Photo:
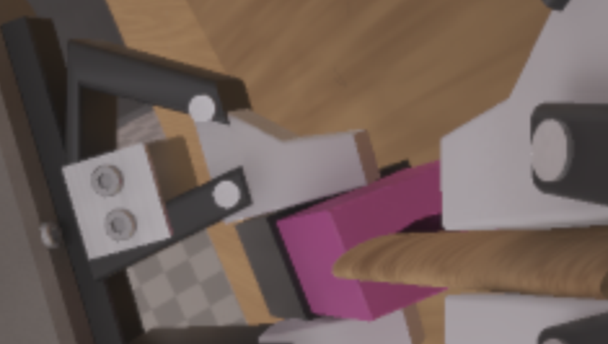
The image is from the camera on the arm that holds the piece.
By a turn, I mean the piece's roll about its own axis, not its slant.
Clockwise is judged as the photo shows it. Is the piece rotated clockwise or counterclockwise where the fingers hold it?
Counterclockwise

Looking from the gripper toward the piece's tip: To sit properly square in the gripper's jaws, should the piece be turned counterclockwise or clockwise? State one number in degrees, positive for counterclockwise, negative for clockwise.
-21.0

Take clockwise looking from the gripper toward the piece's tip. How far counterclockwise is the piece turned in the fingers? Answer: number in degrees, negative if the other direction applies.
21.0

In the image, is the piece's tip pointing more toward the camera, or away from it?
Away

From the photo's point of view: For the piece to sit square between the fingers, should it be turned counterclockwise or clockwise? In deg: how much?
21.0 degrees clockwise
